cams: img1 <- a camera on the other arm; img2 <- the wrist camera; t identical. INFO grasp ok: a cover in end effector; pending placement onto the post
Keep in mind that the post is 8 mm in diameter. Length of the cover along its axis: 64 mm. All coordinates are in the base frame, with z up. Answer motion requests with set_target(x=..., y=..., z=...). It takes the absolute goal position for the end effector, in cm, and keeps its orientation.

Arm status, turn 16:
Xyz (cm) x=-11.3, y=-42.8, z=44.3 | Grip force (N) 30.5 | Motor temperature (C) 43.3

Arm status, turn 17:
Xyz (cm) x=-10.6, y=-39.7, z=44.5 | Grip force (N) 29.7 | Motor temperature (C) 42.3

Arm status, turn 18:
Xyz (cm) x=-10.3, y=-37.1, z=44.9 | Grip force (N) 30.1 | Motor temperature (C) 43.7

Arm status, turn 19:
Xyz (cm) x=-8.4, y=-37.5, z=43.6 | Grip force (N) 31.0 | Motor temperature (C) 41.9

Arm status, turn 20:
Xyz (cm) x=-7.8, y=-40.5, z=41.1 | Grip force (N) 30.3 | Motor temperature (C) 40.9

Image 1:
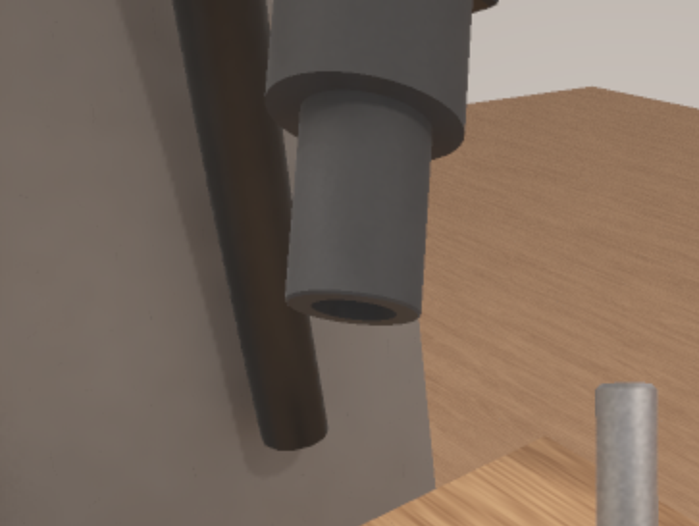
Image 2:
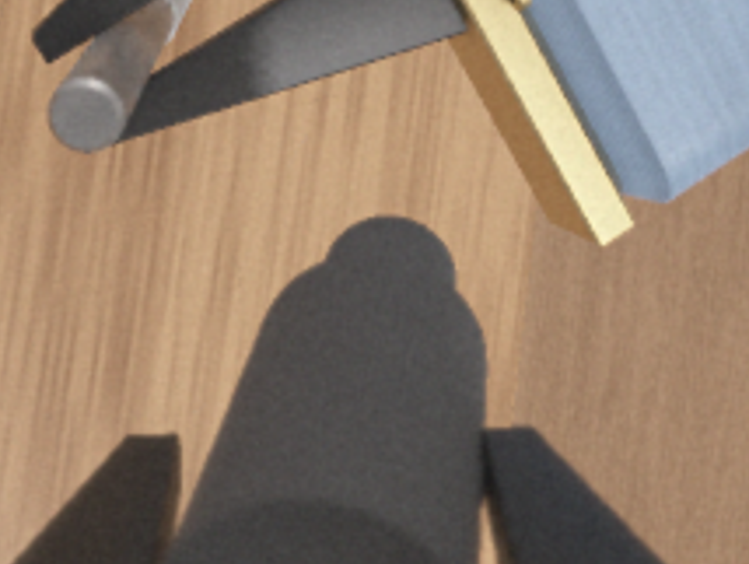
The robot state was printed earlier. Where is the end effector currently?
x=-7.8, y=-40.5, z=41.1
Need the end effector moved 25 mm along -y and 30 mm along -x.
set_target(x=-10.8, y=-43.0, z=41.1)
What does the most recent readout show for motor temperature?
40.9 C
